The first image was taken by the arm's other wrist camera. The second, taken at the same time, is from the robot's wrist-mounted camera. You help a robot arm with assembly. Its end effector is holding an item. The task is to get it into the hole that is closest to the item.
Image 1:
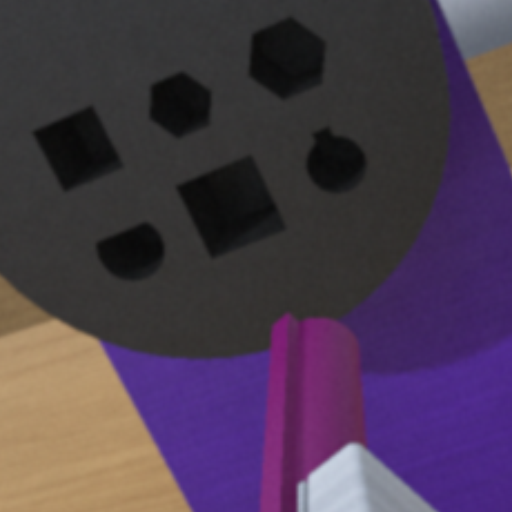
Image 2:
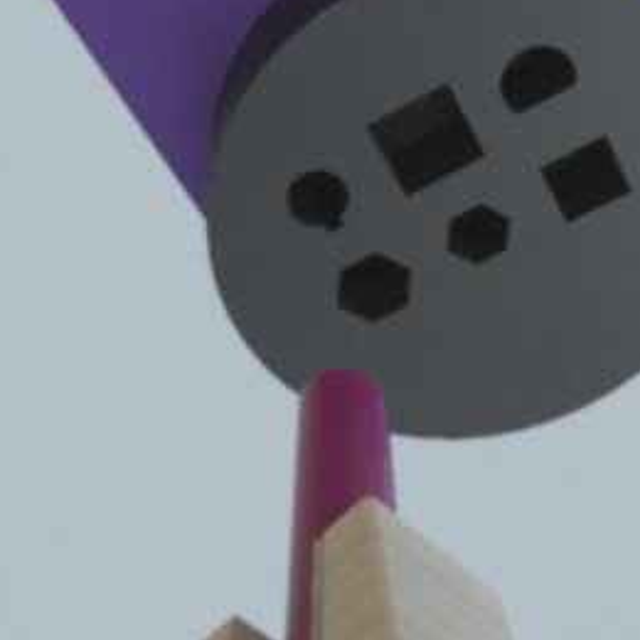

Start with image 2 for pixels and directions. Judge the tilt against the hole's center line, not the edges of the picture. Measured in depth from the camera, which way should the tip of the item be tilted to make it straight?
Toward the camera
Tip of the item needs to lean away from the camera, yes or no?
No
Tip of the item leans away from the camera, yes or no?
Yes
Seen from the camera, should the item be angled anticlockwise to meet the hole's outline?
No
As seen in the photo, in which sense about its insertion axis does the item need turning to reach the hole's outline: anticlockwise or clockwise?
clockwise
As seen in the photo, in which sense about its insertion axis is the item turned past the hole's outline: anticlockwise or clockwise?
anticlockwise
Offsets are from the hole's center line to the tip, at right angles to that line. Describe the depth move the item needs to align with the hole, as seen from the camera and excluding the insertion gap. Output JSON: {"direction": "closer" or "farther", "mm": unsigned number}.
{"direction": "farther", "mm": 5}
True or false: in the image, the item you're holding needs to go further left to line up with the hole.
False
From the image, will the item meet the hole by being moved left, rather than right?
No
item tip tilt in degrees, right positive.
4
